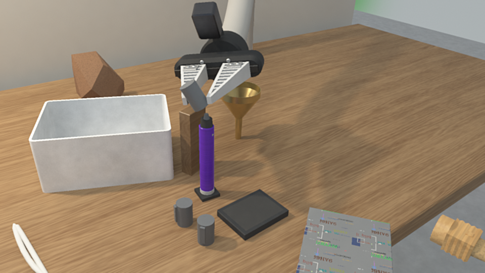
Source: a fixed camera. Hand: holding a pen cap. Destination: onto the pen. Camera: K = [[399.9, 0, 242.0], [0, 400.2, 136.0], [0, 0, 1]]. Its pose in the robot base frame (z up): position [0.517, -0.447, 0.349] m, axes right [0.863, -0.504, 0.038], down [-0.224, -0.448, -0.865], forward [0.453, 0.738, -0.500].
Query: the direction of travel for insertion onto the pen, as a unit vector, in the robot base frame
[0.00, 0.00, -1.00]
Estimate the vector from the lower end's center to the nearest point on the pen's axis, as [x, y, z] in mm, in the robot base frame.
[11.2, 12.4, 0.0]
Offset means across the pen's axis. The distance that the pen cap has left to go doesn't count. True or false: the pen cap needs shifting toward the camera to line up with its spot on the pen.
False
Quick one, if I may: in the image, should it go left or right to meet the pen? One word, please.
right
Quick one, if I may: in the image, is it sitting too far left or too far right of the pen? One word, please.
left
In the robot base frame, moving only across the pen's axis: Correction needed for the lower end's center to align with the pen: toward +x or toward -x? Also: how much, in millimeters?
+x, 11.2 mm
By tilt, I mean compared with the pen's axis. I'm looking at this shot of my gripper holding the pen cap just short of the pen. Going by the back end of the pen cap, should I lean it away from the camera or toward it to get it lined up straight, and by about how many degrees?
Toward the camera, 6°
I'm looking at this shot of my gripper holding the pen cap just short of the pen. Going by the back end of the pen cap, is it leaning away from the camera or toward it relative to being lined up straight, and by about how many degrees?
Away from the camera, 6°
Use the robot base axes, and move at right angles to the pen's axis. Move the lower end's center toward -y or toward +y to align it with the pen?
+y
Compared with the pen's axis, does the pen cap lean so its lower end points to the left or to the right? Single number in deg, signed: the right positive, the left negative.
+31
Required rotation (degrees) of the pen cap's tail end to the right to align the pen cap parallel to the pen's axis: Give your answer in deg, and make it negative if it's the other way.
+31
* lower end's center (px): (201, 106)
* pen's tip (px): (206, 113)
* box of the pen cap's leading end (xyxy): [194, 101, 209, 111]
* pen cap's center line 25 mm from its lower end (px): (189, 87)
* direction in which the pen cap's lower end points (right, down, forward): [0.49, 0.78, 0.40]
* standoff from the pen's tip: 16.4 mm
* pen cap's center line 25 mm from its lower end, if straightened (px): (201, 84)
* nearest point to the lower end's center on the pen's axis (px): (206, 100)
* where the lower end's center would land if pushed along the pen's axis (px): (202, 120)
